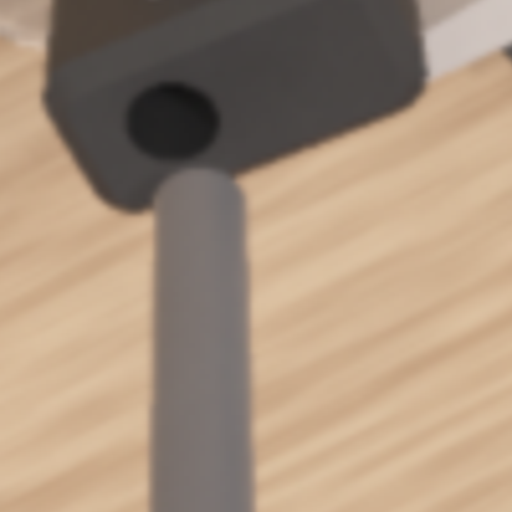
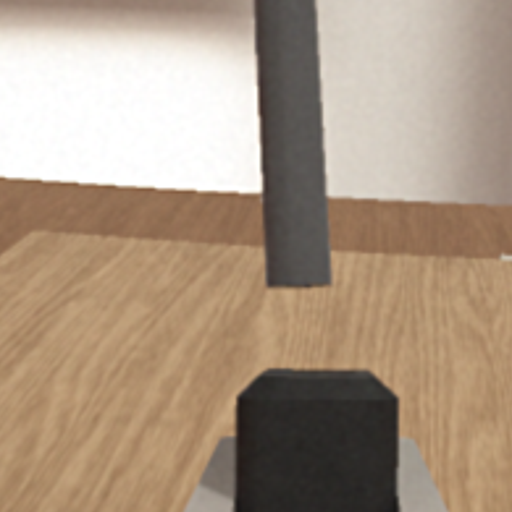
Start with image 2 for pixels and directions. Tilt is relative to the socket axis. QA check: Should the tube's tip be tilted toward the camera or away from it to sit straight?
The tip should be tilted 1.8° away from the camera.
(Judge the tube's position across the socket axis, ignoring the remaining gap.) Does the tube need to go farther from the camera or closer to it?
Farther from the camera, by 1 mm.
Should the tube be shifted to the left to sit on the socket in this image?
No
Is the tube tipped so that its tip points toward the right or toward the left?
Its tip points toward the right.
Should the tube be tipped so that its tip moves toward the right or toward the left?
Its tip should move toward the left.
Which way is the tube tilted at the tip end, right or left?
Right
